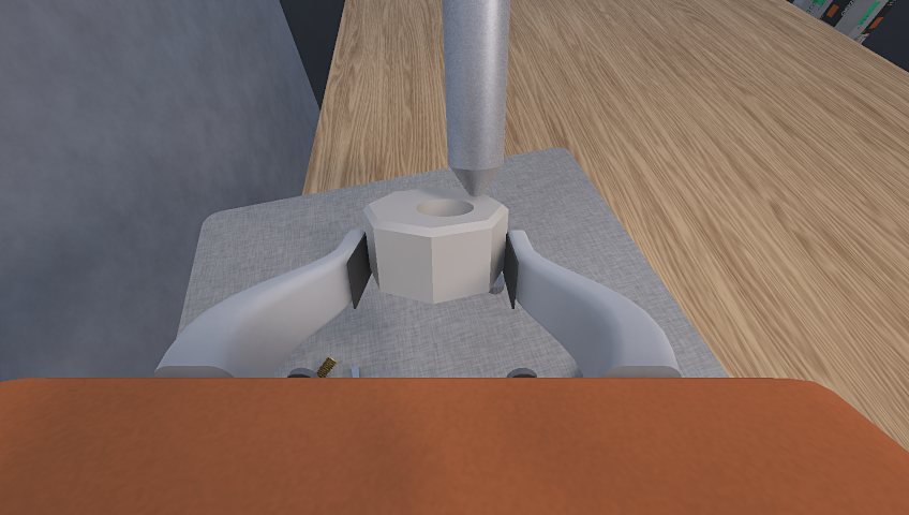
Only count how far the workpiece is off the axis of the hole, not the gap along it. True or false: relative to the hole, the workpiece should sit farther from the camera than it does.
False
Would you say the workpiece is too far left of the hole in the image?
No
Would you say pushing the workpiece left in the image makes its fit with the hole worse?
No
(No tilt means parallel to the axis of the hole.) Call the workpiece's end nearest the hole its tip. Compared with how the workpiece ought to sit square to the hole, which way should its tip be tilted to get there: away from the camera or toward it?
Toward it
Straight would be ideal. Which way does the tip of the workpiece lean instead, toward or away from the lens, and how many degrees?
Away from the lens, 3°
